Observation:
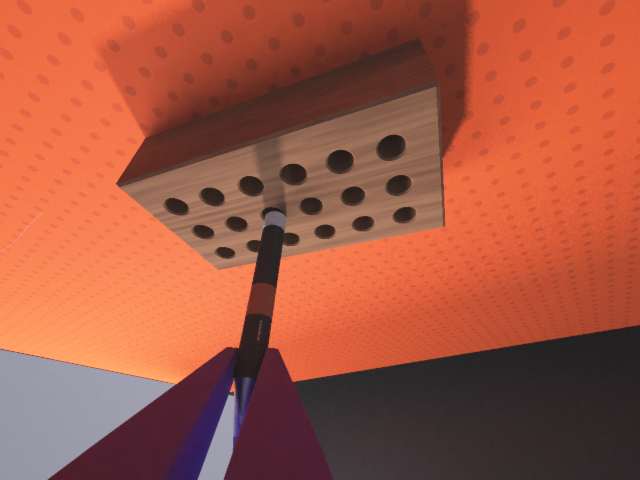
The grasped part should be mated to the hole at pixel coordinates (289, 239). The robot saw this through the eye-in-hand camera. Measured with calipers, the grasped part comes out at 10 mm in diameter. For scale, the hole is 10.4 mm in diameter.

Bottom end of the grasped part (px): (276, 216)
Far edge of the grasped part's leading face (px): (275, 222)
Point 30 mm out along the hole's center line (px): (284, 290)
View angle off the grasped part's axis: 48.6°
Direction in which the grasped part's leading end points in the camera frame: [0.03, -0.78, 0.63]
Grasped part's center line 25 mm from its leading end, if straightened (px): (269, 260)
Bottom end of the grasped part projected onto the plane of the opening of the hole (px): (276, 216)
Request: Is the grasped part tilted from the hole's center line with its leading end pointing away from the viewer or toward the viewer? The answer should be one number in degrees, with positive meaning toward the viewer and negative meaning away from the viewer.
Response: -0.8
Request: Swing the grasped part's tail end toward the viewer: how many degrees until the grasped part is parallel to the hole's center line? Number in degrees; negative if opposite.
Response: -0.8
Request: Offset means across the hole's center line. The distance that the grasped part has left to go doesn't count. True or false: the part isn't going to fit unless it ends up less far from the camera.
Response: False
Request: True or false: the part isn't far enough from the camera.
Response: True
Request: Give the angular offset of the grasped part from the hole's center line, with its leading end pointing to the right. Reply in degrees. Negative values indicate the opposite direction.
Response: +1.2
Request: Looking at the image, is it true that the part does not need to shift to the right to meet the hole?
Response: No
